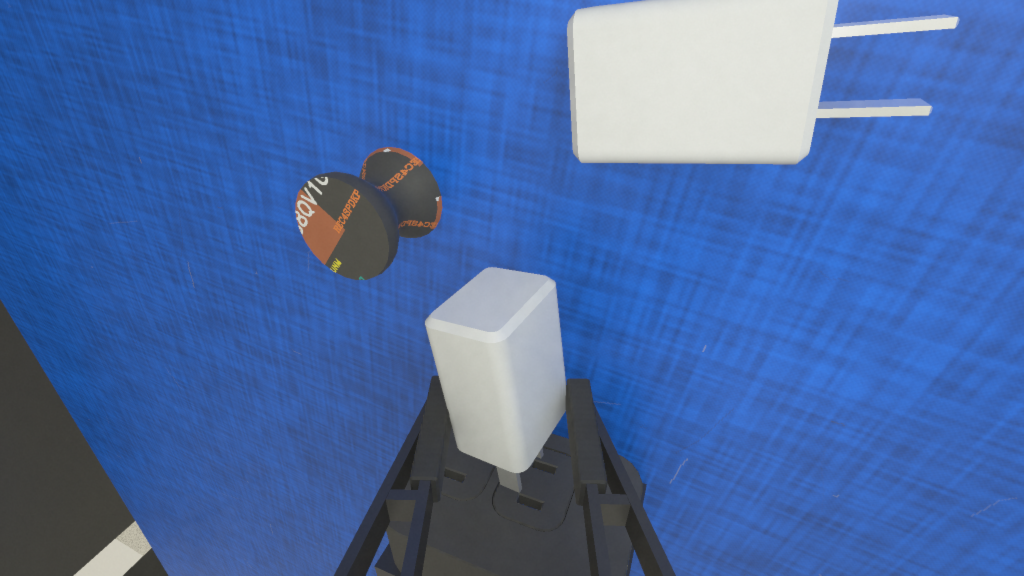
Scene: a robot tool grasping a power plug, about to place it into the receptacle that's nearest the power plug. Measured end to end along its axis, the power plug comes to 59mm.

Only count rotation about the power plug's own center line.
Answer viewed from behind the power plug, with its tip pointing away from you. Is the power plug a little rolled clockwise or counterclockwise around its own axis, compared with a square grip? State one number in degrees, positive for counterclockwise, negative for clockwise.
-30
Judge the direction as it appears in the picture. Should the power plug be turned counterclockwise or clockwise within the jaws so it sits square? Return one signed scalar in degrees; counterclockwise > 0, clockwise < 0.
30
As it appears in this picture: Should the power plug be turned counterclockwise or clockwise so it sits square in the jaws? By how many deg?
counterclockwise, 30 degrees
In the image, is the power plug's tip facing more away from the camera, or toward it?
away
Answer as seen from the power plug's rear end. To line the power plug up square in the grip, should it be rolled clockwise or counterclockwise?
counterclockwise
